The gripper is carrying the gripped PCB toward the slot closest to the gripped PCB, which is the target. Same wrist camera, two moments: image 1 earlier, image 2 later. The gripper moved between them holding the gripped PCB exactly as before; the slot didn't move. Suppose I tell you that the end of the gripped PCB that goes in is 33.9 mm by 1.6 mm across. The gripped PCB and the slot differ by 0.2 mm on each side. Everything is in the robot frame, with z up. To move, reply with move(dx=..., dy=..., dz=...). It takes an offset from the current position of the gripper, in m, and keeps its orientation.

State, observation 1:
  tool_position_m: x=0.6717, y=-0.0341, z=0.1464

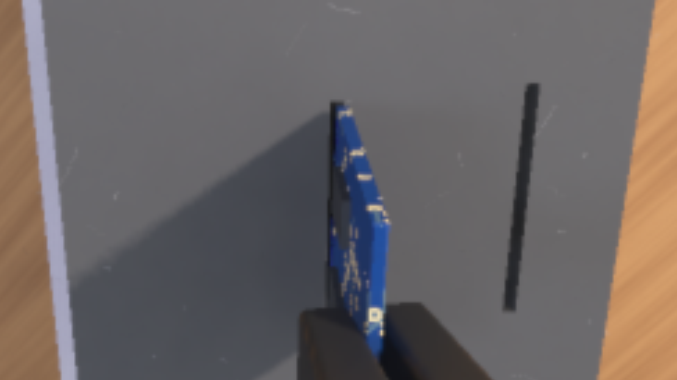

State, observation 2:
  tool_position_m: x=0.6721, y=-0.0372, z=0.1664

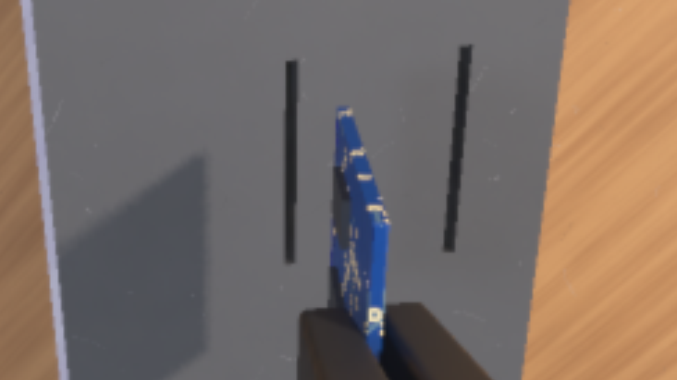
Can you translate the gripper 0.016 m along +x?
move(dx=0.0160, dy=0.0000, dz=0.0000)

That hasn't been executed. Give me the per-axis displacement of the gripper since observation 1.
x=0.0004, y=-0.0031, z=0.0200

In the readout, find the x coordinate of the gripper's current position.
0.6721 m
